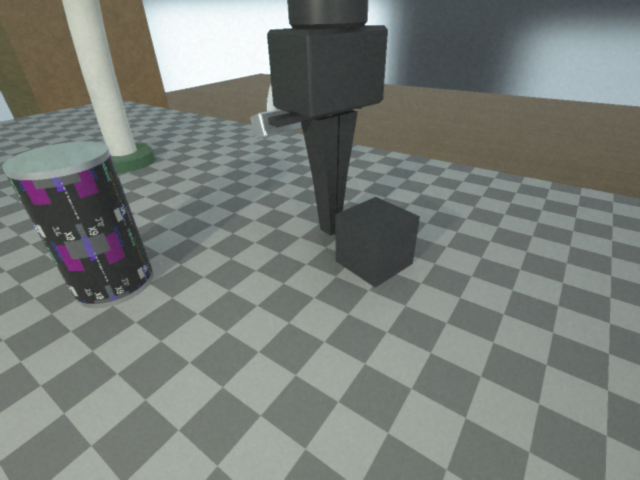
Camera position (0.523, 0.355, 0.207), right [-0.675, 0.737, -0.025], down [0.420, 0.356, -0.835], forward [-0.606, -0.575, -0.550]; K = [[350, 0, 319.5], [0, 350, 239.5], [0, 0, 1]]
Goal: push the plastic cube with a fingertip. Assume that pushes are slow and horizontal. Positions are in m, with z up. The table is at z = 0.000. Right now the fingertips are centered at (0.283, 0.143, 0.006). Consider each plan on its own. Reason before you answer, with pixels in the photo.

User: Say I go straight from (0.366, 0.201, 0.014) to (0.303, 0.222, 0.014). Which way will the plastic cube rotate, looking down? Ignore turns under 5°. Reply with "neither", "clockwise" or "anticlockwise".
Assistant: Center of mass: (375, 239)
Path: (316, 287) to (381, 262)
Looking along the push, its line passes 0.019 m right of the center of mass.
Pushing on the right turns it counterclockwise.
Answer: anticlockwise

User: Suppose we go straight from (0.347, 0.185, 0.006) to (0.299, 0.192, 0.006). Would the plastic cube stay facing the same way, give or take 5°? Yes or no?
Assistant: Center of mass: (375, 239)
Path: (318, 277) to (357, 255)
Looking along the push, its line passes 0.013 m left of the center of mass.
Pushing on the left turns it clockwise.
Answer: No

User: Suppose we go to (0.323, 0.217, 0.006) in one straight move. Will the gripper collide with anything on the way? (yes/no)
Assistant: Path of the gripper's tip: (330, 231) to (363, 278)
Height above the table: 0.006 m to 0.006 m
After 0.030 m, a finger hits the plastic cube at (347, 209).
Answer: yes
